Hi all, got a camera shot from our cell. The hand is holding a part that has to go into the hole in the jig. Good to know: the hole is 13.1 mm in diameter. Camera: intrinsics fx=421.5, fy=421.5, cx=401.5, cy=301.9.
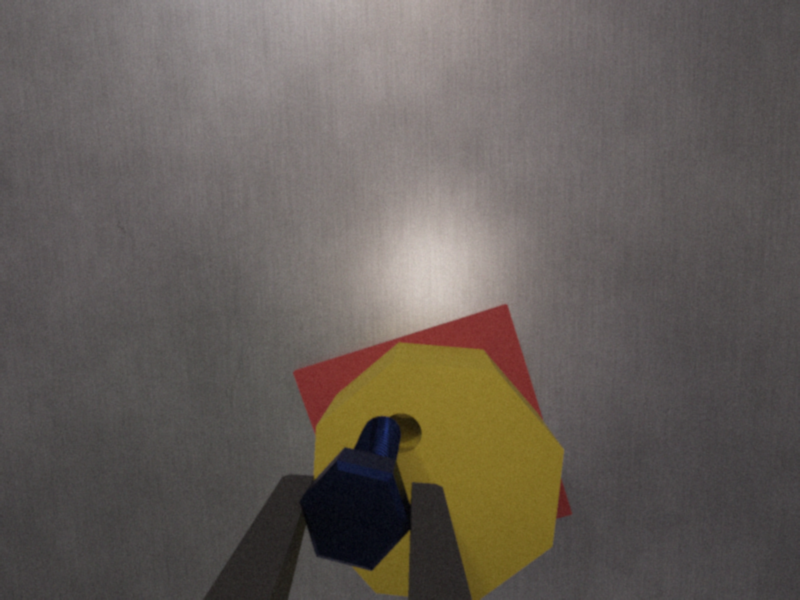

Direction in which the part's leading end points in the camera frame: [0.06, 0.00, 1.00]

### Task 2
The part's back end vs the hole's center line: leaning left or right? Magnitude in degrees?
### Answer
Left, 1 degree
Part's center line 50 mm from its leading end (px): (353, 517)
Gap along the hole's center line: 6 mm
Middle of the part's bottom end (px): (382, 434)

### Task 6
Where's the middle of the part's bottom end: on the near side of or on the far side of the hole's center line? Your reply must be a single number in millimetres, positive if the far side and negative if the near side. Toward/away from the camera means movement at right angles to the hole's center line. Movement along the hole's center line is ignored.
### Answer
-1
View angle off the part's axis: 18 degrees

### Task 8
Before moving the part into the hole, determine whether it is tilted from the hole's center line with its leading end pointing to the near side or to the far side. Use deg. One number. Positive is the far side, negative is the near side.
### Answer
6
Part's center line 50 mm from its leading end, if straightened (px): (354, 546)
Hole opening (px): (401, 433)
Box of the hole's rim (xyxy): [380, 413, 421, 452]
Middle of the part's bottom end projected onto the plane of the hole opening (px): (383, 426)
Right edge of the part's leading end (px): (400, 438)
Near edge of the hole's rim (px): (405, 413)
